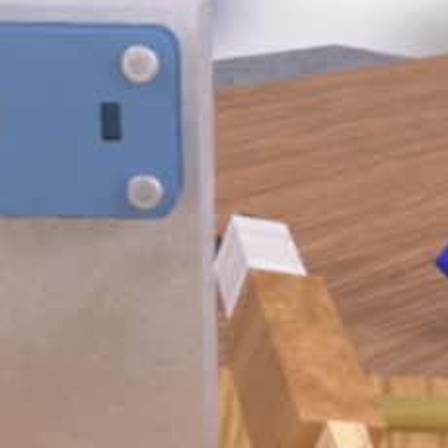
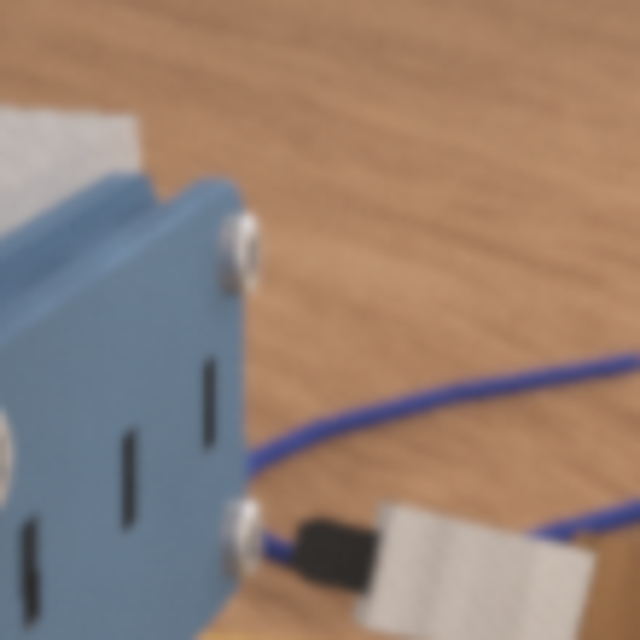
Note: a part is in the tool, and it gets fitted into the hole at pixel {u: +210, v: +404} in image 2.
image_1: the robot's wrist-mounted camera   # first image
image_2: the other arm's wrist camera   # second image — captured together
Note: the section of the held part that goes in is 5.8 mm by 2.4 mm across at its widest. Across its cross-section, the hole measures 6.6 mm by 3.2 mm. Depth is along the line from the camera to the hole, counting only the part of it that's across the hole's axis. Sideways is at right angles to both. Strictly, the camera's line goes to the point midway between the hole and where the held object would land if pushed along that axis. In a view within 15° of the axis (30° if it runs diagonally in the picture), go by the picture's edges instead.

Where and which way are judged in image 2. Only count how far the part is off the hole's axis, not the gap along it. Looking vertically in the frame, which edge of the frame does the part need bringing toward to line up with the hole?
The top edge
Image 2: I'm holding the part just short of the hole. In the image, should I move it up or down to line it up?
up
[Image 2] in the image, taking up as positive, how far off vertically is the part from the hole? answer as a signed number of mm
-10.6 mm
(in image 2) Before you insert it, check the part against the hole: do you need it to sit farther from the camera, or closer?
Closer
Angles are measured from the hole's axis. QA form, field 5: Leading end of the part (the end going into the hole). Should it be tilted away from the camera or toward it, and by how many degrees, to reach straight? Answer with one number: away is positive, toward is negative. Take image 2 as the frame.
19°
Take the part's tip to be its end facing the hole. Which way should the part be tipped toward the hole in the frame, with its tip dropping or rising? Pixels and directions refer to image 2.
dropping
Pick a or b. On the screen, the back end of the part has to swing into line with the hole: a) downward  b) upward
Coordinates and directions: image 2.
b
